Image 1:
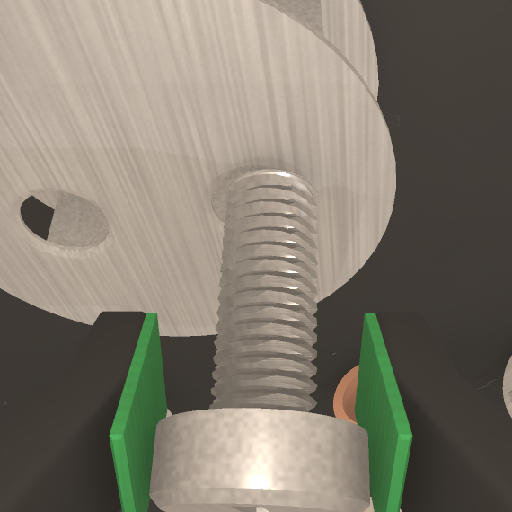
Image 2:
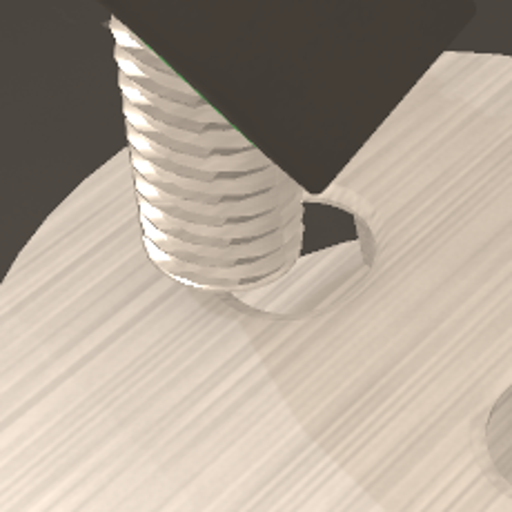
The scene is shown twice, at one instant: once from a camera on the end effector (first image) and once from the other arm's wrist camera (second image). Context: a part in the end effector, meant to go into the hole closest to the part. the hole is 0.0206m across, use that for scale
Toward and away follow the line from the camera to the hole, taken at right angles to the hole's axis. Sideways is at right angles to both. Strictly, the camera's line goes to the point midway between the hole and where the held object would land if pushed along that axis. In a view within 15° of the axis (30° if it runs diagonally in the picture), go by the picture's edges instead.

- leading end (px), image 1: (271, 194)
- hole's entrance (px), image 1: (256, 206)
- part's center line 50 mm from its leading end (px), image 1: (262, 426)
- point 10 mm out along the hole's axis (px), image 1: (255, 239)
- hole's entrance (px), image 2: (295, 247)
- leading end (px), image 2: (223, 243)
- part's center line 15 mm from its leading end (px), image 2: (216, 144)
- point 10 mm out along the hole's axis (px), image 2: (279, 191)
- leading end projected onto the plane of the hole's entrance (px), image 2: (231, 264)
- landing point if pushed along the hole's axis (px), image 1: (271, 181)
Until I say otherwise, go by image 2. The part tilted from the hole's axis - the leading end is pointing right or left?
left
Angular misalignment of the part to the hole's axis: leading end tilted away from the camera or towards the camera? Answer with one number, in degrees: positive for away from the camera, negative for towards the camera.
-2
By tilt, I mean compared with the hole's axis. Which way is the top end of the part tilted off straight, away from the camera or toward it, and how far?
Away from the camera, 2 degrees
